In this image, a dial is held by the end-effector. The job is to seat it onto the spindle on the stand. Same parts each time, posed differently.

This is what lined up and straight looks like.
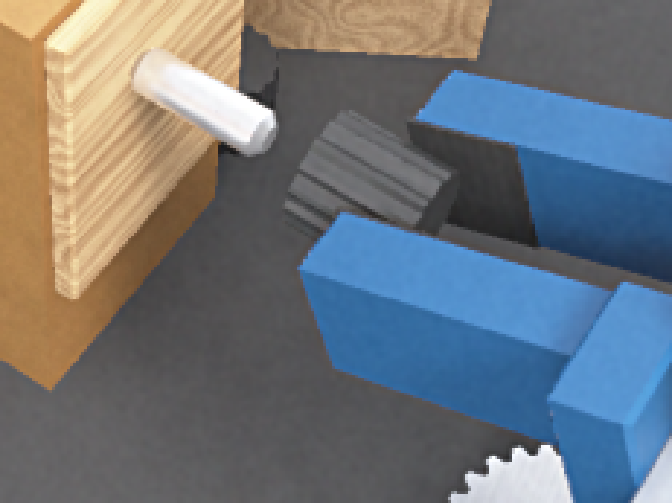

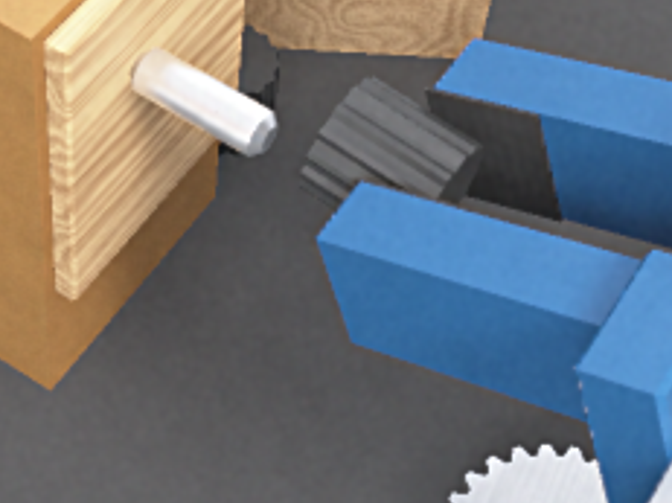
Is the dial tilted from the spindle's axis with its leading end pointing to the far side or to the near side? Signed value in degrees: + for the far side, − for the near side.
-1
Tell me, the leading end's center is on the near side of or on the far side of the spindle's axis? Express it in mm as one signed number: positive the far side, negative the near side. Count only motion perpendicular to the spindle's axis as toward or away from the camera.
-8.7

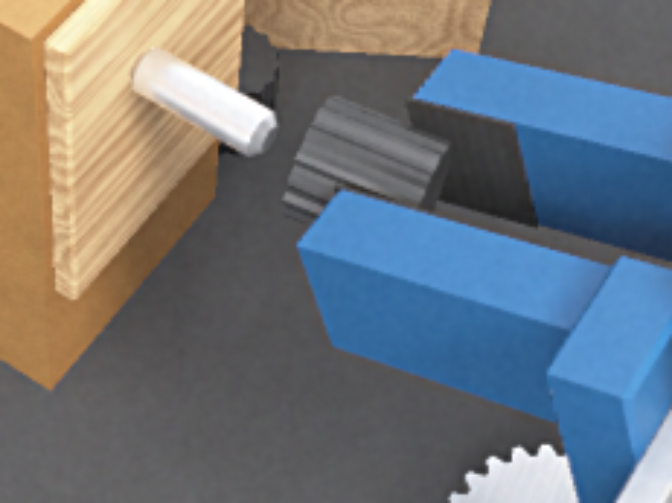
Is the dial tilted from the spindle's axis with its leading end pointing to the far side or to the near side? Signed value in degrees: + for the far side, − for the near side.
-4
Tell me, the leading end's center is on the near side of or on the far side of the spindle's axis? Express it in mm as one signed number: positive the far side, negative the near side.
-2.6

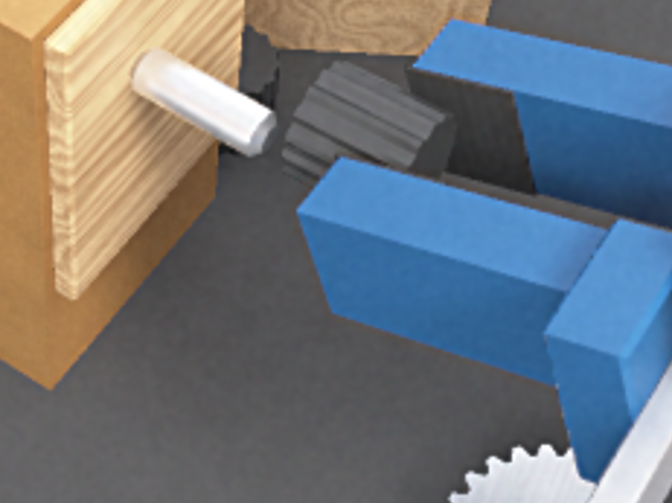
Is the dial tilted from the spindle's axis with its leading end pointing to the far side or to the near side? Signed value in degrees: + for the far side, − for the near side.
3
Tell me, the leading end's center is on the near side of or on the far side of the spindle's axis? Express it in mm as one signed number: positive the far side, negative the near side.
0.9

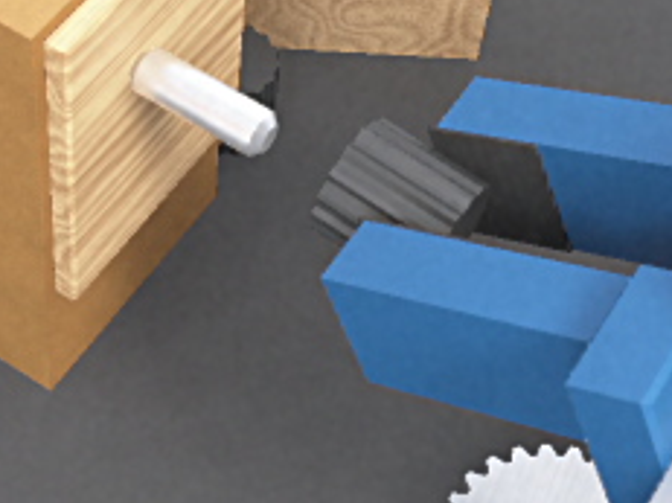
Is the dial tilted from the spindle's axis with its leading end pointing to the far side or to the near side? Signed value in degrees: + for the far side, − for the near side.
-1
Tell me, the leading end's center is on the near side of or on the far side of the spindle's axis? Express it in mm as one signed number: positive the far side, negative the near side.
-2.5

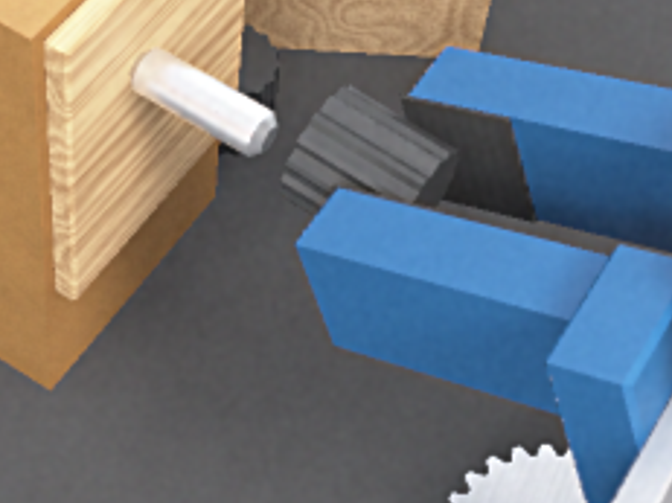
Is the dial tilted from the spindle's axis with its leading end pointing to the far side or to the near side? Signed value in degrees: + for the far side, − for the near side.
-1
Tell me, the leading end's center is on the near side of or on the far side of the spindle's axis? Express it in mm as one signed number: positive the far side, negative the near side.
-1.6
